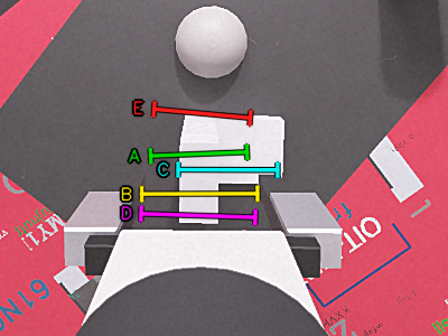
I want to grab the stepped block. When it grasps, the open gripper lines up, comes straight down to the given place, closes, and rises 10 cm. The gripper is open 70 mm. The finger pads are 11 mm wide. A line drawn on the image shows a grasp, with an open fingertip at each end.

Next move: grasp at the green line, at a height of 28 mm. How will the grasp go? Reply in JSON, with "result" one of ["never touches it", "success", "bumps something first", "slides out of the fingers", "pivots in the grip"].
{"result": "success"}
